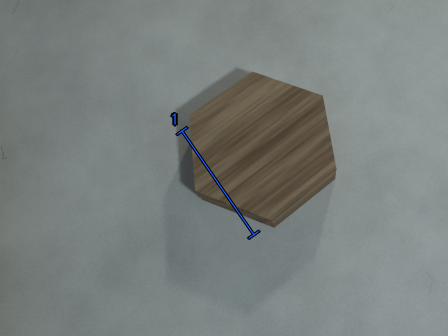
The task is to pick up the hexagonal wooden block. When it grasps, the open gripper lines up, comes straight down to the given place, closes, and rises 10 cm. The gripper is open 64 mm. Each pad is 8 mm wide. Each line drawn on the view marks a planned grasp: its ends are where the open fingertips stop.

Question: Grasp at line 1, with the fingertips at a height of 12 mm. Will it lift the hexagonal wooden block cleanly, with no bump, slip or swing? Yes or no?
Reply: No
